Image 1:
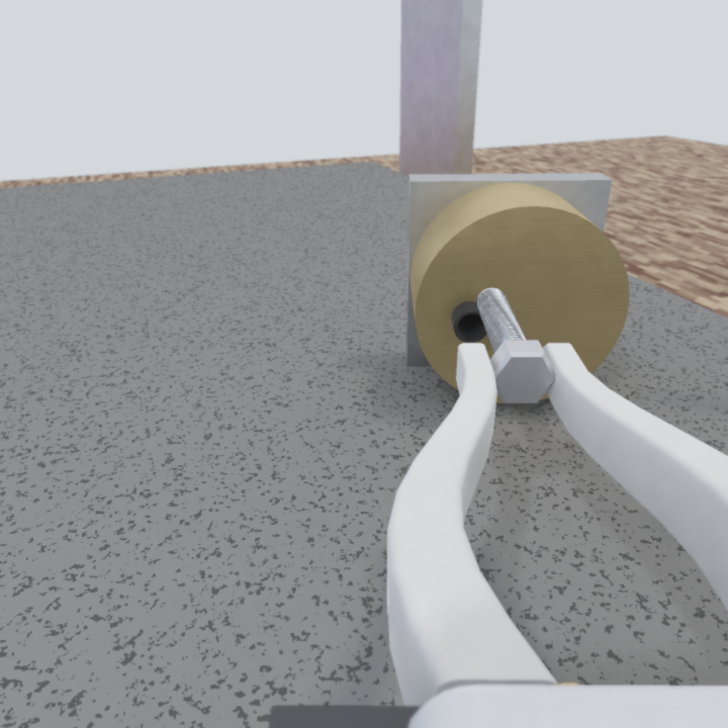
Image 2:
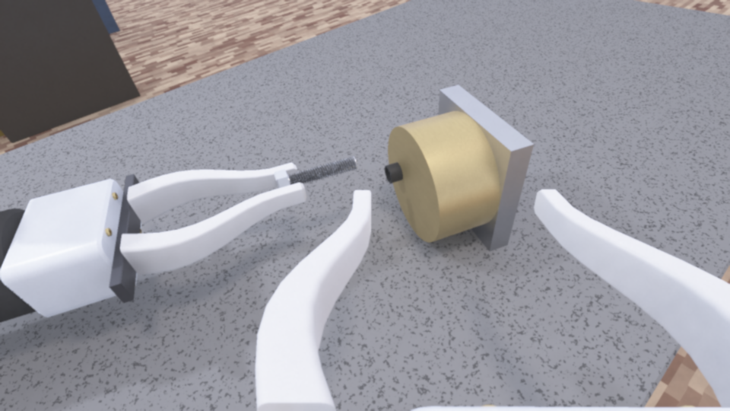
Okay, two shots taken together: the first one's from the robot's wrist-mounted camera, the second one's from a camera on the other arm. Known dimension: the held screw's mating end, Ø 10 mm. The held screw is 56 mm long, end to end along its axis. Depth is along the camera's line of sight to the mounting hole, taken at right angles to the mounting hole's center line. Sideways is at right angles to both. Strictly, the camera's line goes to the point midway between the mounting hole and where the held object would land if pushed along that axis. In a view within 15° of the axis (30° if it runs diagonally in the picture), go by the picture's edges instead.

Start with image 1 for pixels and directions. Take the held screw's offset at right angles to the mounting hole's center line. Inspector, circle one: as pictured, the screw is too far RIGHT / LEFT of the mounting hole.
Right
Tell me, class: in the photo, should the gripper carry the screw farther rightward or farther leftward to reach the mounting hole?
It should carry it farther leftward.
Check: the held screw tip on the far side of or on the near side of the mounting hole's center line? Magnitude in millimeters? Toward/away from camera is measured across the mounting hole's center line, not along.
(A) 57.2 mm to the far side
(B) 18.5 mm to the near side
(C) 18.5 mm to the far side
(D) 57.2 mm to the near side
B
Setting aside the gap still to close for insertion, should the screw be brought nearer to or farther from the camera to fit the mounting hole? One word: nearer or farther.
farther
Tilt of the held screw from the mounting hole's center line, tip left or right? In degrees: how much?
0 deg
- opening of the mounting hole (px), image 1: (471, 326)
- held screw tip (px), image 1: (491, 300)
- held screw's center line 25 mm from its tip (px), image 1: (503, 331)
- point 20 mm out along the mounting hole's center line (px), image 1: (479, 349)
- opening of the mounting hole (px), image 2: (387, 174)
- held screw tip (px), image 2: (355, 162)
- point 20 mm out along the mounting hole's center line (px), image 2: (363, 181)
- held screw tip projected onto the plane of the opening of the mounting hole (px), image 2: (387, 153)
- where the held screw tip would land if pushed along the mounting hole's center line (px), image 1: (480, 276)
